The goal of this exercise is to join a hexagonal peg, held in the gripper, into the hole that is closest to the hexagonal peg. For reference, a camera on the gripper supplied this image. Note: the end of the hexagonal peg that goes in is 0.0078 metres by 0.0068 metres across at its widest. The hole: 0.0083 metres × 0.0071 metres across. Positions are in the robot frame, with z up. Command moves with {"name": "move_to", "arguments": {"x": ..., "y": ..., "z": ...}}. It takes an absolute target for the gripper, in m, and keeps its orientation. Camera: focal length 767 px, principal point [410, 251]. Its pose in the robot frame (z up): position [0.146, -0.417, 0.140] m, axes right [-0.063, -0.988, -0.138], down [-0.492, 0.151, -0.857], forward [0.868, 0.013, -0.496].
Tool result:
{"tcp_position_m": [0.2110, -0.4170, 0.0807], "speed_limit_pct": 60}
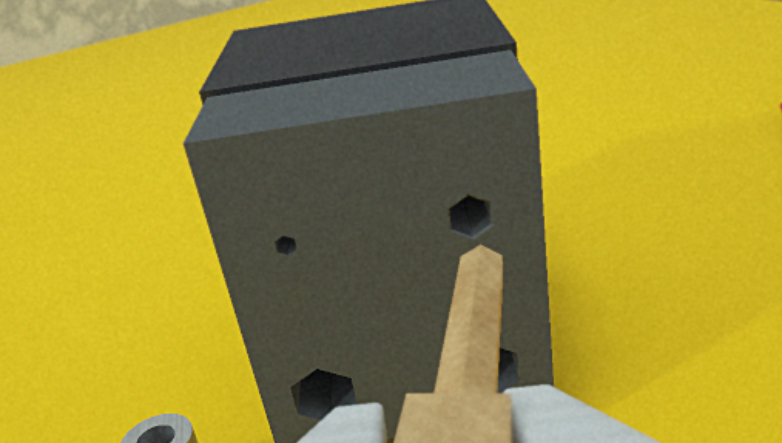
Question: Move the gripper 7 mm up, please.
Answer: {"name": "move_to", "arguments": {"x": 0.2110, "y": -0.4170, "z": 0.0877}}
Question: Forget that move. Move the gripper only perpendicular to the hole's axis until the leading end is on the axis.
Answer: {"name": "move_to", "arguments": {"x": 0.2110, "y": -0.4169, "z": 0.0845}}
